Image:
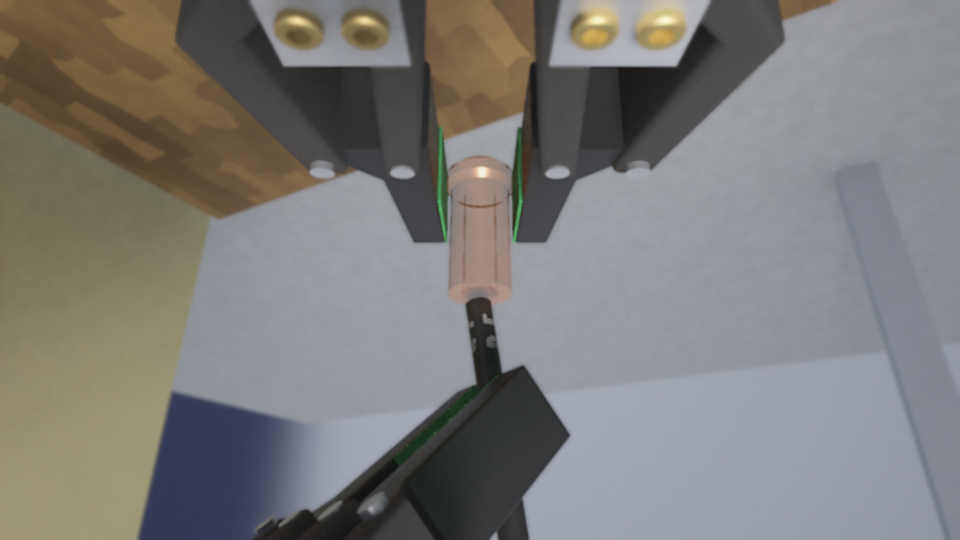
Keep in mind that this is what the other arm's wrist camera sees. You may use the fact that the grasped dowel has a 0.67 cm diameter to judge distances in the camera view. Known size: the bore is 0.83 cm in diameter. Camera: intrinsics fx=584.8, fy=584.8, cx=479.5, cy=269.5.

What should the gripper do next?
Tilt the grasped dowel's tail end 7.8° left and 3.3° away from the camera, pivoting on its tip. Move the grasped dowel 4.2 mm towards the camera. Then slide it straight in.
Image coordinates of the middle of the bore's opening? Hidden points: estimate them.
[480, 294]
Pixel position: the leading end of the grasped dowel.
[478, 302]
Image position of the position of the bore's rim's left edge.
[463, 294]
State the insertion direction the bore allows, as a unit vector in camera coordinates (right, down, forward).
[0.00, -0.91, 0.42]
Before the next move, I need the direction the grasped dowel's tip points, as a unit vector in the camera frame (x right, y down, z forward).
[-0.14, -0.87, 0.47]
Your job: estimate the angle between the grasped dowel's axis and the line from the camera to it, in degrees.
65.1°
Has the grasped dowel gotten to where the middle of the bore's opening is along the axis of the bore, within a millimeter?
yes
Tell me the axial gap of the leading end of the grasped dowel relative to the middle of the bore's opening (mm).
0.5 mm
